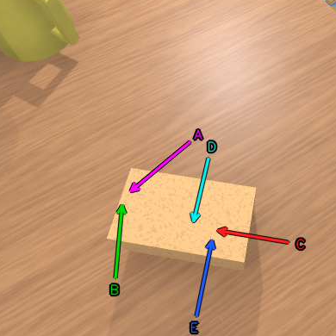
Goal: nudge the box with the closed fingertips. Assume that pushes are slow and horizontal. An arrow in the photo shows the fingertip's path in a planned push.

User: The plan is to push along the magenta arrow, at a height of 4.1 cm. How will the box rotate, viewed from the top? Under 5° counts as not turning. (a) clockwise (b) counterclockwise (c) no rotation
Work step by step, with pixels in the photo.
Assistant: The push goes from [189, 142] to [131, 190].
In the photo, it goes mostly left.
The center of mass is at [189, 220]. Projected to the push's height, it's at [185, 215].
The push's line passes above the center of mass.
Pushing left, above the center of mass, turns it counterclockwise.
Answer: b
